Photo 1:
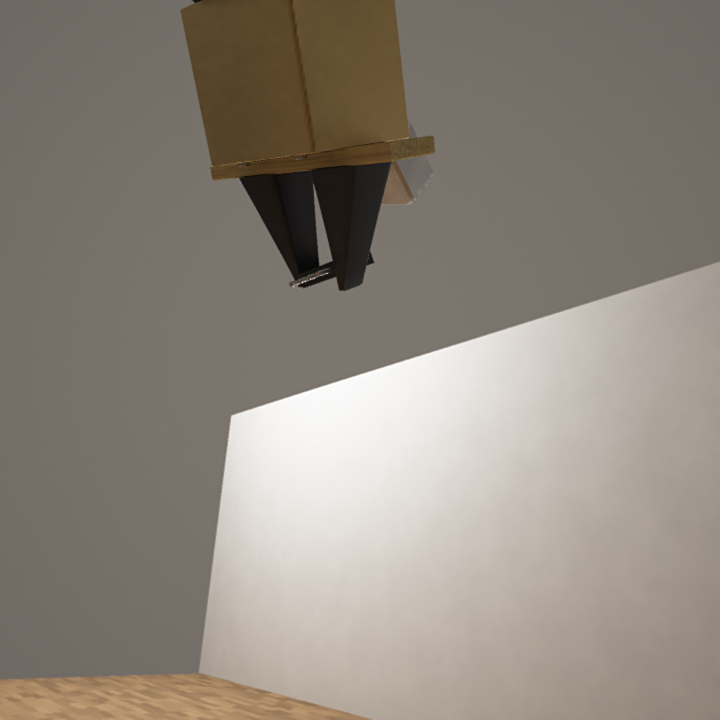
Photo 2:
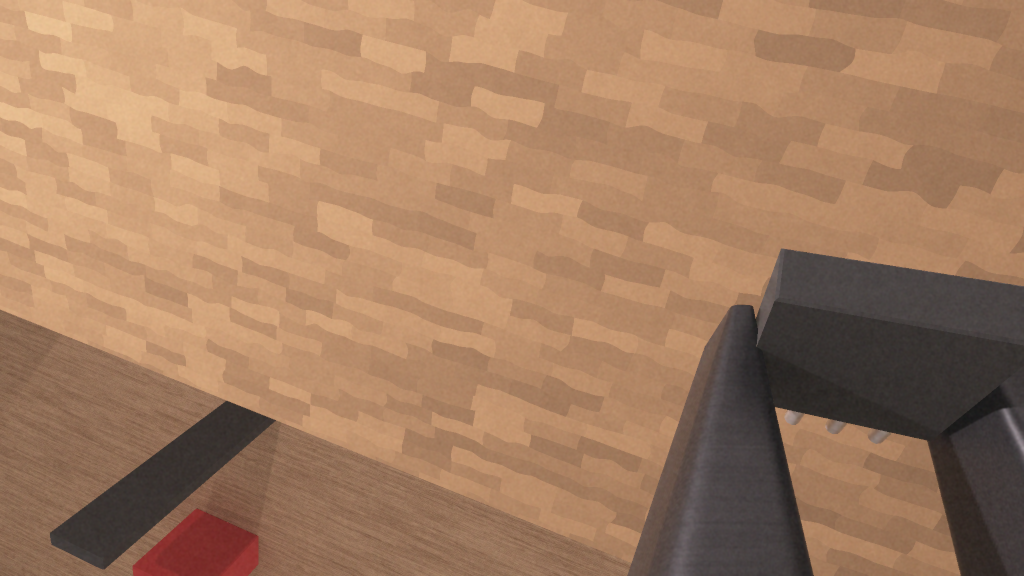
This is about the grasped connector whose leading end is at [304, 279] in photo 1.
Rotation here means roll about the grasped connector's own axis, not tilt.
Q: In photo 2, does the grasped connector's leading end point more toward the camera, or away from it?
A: away

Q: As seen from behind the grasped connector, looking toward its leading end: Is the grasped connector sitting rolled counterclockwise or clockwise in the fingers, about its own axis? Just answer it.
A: clockwise

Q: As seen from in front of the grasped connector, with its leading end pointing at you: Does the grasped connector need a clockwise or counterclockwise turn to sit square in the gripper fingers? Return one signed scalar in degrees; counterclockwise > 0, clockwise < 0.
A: -16.4

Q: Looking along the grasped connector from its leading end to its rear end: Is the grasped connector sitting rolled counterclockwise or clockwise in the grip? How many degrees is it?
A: 16.4° counterclockwise

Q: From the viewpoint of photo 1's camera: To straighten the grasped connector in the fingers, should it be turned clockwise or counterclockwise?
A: clockwise
